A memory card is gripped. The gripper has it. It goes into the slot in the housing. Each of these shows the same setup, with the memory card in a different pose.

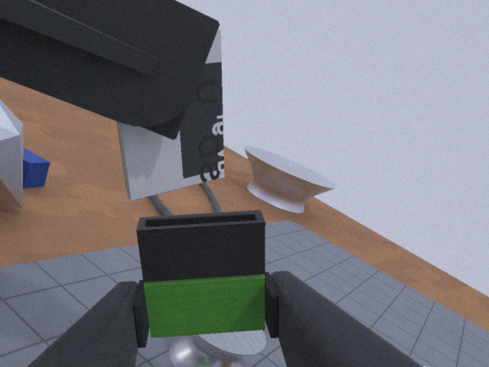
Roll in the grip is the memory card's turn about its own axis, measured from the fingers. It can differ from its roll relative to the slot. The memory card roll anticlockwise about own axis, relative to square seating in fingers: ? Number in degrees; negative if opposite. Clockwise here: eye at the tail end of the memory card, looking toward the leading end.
+30
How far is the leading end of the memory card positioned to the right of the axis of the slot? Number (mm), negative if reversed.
-4.6
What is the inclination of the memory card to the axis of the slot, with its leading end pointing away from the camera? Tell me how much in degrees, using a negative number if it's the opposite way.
+2
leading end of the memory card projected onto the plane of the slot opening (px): (181, 220)
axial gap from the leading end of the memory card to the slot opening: 8.3 mm

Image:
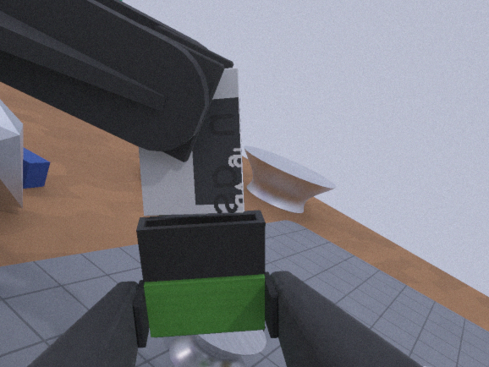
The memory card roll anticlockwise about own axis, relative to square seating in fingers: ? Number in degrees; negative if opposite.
+6
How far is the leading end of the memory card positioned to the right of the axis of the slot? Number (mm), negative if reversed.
-1.6
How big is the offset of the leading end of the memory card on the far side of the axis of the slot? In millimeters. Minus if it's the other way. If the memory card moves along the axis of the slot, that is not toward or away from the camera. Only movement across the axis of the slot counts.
+1.2
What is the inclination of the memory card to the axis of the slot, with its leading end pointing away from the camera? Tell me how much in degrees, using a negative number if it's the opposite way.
-17
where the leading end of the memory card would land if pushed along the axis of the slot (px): (193, 218)
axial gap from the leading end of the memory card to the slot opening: 1.1 mm

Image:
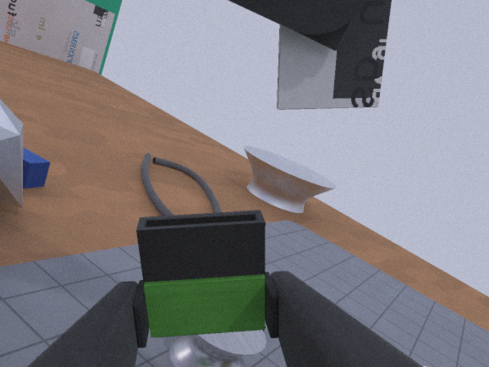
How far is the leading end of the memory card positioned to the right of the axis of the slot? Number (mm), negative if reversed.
+29.7
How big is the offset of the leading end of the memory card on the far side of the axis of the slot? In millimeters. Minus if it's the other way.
+15.3
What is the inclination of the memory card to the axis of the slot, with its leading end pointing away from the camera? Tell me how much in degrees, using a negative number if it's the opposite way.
-3
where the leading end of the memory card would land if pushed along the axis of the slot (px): (321, 196)
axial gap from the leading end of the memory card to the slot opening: 22.4 mm

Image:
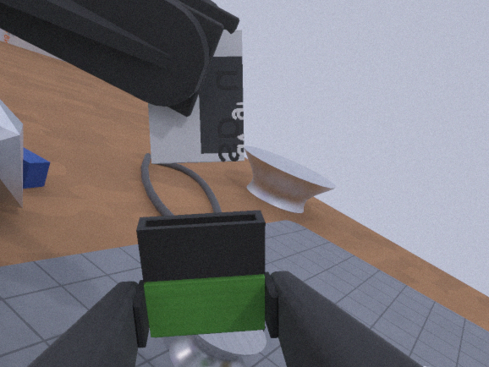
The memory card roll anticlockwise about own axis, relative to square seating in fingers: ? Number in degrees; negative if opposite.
+23
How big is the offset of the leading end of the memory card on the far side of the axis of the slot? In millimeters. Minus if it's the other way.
+16.2
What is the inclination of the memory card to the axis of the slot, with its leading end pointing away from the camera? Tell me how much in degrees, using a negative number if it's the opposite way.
-15
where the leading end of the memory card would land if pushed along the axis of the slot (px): (200, 196)
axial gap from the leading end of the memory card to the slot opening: 9.3 mm
